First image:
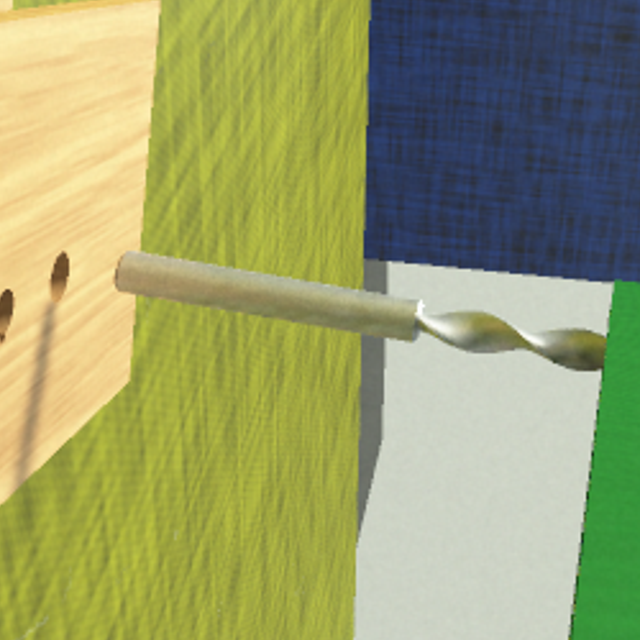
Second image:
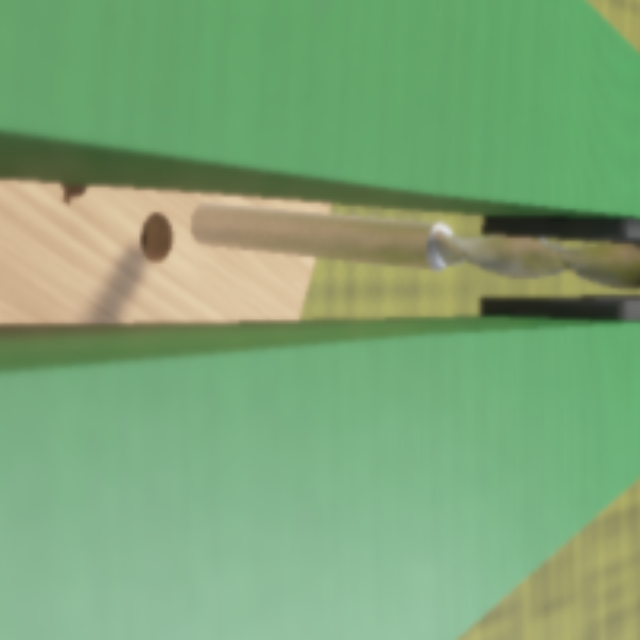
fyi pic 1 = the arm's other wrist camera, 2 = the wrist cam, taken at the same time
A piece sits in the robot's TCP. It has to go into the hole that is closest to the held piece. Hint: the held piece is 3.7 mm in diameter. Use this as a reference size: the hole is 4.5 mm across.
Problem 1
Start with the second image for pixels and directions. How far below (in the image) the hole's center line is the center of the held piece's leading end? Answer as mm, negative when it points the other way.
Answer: -1.3
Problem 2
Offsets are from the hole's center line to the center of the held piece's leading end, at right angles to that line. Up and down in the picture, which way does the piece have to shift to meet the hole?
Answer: Down
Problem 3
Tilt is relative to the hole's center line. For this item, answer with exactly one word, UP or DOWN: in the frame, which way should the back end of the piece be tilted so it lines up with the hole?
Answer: UP
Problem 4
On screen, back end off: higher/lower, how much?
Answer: Lower, 3°
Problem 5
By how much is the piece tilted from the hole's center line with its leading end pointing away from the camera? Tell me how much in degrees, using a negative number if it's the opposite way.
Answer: 3
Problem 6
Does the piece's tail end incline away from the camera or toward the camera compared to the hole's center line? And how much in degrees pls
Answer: toward, 3°
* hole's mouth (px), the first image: (59,277)
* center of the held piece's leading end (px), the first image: (120,270)
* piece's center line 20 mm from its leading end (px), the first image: (347,309)
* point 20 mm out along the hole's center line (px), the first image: (290,299)
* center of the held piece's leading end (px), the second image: (201,223)
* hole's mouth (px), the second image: (156,238)
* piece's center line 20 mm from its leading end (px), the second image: (379,241)
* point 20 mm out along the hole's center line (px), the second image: (332,241)
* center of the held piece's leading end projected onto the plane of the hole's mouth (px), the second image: (158,223)
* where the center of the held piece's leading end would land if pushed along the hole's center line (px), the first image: (58,264)
